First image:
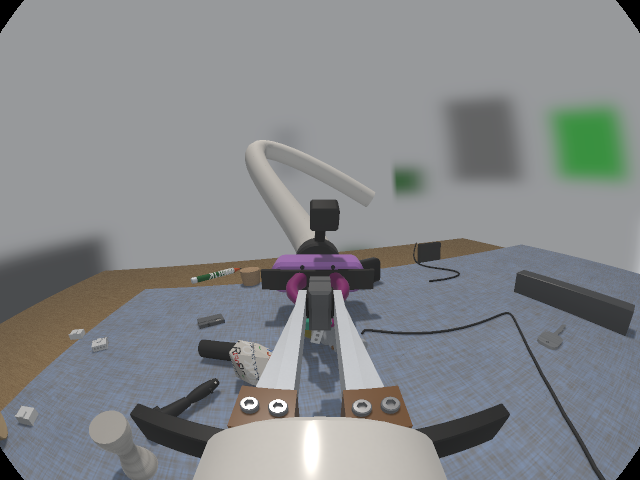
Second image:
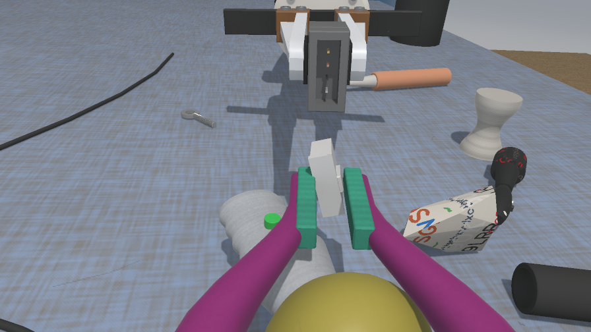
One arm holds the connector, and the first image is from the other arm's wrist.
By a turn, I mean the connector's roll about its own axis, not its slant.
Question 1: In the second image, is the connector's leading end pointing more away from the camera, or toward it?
Away
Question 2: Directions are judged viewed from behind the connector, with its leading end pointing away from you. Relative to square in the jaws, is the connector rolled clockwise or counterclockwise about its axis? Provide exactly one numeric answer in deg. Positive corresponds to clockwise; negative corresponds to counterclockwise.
-14.1
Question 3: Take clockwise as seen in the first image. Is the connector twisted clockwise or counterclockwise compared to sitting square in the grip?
Clockwise
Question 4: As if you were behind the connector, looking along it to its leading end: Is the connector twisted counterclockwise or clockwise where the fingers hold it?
Counterclockwise
